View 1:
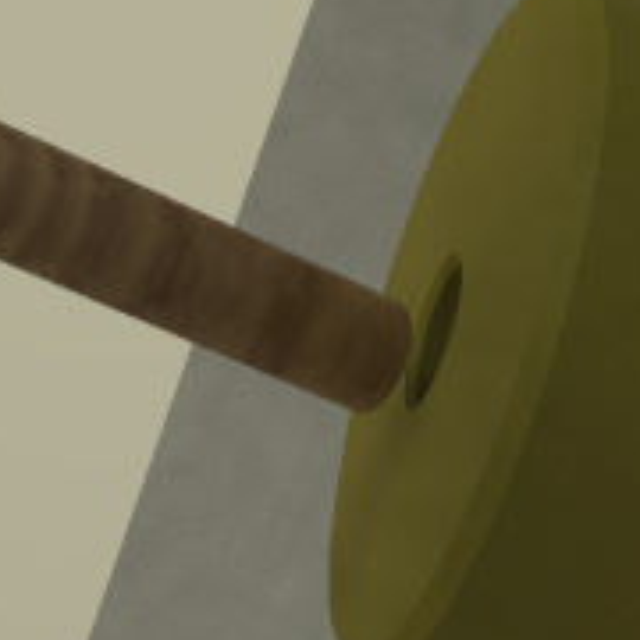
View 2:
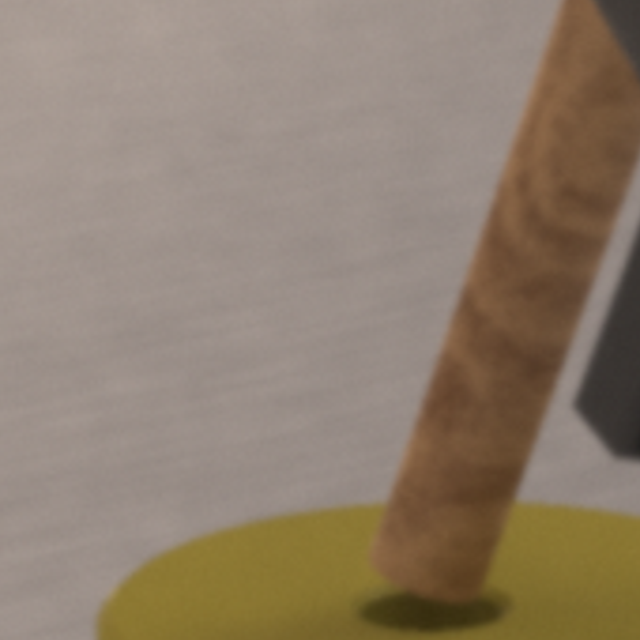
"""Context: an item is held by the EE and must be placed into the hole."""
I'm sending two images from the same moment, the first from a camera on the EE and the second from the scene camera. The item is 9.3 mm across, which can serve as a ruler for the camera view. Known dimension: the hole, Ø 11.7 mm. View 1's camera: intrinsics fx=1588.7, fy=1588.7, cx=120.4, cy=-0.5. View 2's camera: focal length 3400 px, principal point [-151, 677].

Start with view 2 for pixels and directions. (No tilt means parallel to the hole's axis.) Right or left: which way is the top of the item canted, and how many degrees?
Right, 18 degrees
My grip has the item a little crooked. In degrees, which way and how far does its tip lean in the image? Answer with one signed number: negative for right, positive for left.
18°
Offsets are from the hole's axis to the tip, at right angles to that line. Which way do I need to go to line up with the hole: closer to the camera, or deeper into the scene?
Deeper into the scene.
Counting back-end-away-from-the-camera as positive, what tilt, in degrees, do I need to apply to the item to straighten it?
6 degrees
